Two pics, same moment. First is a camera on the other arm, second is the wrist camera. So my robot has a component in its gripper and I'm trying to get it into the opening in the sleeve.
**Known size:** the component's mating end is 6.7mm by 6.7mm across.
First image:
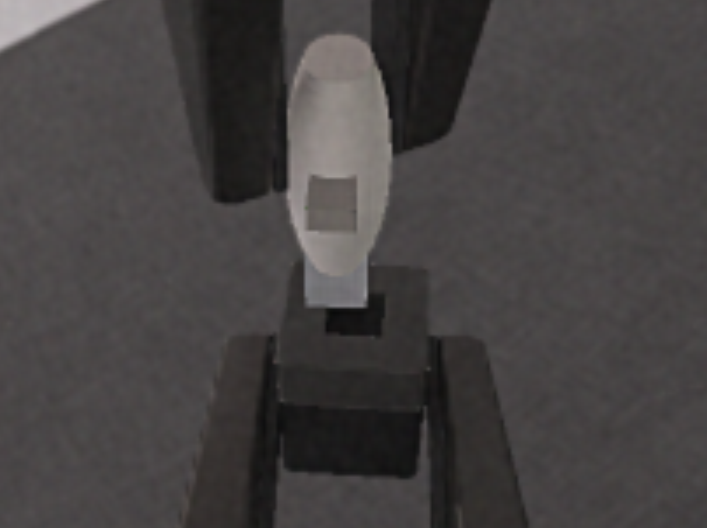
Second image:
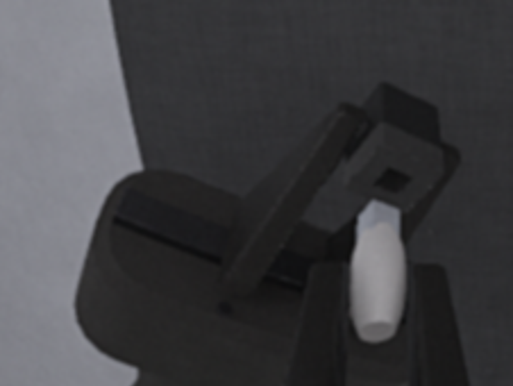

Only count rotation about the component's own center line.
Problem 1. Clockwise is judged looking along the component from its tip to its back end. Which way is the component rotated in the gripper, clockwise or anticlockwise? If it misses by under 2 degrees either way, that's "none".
anticlockwise
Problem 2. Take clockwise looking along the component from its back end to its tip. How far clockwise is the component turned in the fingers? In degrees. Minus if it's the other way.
+30
